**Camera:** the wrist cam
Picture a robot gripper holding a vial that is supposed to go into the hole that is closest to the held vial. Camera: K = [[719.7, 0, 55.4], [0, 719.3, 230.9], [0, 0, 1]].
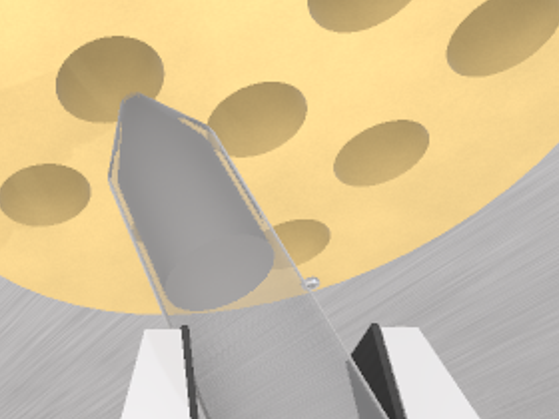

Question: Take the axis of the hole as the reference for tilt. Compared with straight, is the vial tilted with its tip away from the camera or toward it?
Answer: It's tilted with its tip away from the camera.
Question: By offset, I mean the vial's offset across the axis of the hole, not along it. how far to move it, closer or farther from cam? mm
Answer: closer, 2.9 mm
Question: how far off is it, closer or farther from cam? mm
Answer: farther, 2.9 mm
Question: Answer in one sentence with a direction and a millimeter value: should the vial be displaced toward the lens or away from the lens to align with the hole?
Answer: It should be displaced 2.9 mm toward the lens.
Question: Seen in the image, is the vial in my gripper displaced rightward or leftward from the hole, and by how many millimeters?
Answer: Rightward, 3.9 mm
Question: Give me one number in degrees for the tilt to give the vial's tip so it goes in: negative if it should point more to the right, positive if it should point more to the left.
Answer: -8°
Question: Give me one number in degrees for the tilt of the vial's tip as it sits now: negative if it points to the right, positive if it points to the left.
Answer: +8°
